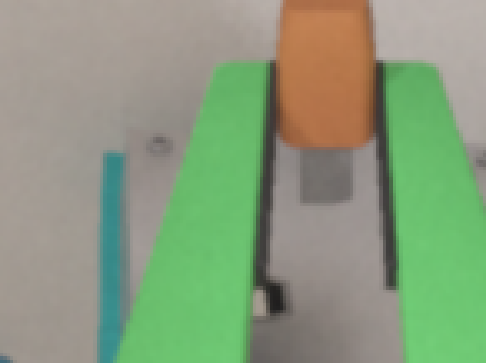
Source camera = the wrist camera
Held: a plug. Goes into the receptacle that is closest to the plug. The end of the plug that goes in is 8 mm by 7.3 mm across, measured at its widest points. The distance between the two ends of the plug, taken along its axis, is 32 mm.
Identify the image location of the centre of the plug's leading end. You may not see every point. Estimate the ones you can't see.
(326, 188)

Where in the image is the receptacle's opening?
(258, 297)

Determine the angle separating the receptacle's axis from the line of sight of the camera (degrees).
49

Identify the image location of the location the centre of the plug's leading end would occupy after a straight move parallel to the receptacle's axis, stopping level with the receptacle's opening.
(304, 297)

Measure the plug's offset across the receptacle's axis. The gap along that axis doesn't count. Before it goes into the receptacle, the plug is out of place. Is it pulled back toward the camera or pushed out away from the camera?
Pushed out

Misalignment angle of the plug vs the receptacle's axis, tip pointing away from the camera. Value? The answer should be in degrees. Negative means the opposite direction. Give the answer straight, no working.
+2

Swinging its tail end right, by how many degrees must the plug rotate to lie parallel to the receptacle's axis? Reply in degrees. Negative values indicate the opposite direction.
+9

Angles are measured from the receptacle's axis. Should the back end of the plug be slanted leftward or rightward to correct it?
It should be slanted rightward.

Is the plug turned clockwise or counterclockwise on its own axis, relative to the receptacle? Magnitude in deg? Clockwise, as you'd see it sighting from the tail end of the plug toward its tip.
9 deg clockwise
